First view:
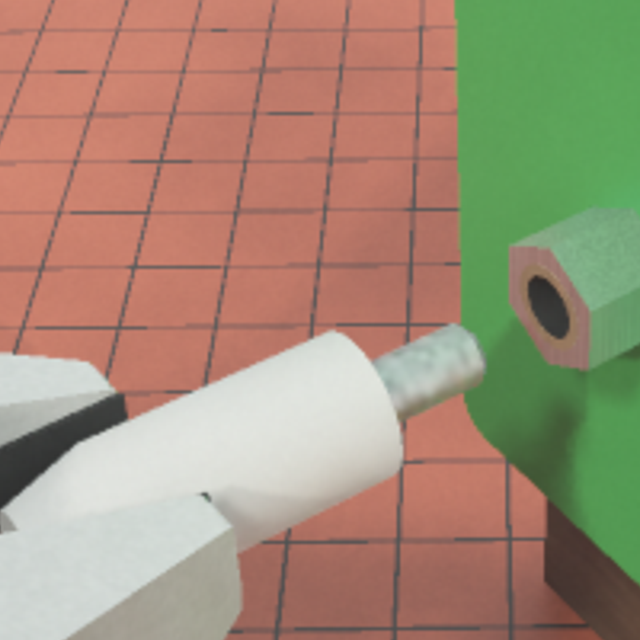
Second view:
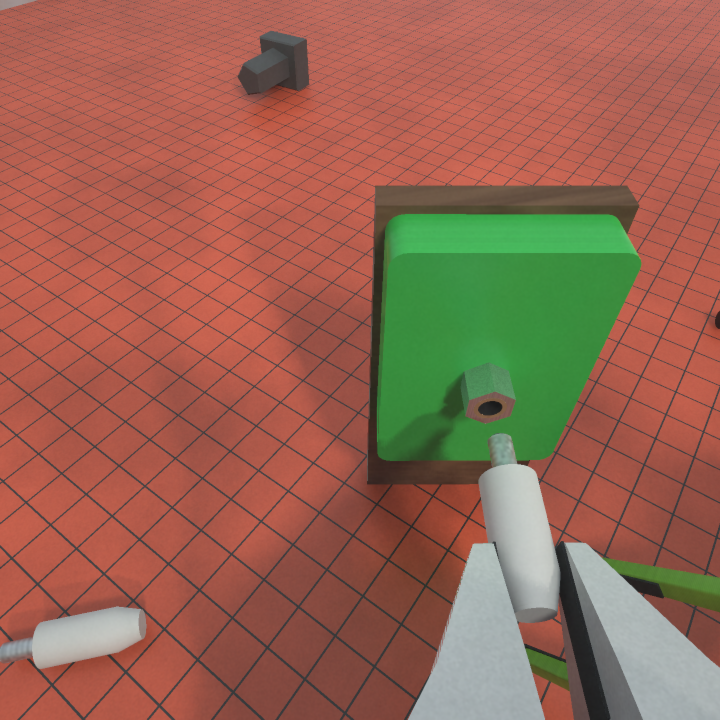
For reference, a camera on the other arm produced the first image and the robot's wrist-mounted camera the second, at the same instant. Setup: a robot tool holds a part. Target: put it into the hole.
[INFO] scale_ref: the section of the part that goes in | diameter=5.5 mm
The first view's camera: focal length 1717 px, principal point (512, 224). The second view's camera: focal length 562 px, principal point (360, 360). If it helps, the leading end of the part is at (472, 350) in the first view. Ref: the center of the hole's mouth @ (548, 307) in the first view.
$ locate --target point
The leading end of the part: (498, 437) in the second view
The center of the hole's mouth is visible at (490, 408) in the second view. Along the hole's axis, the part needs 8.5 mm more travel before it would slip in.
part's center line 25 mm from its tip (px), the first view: (201, 479)
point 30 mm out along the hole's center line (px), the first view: (239, 459)
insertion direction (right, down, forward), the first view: [0.80, -0.36, 0.48]
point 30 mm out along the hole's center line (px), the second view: (514, 525)
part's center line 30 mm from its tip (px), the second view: (524, 565)
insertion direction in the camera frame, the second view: [-0.01, -0.74, 0.67]
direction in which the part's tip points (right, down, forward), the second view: [0.00, -0.73, 0.68]
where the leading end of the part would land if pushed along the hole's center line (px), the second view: (492, 408)
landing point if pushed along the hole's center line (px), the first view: (553, 310)
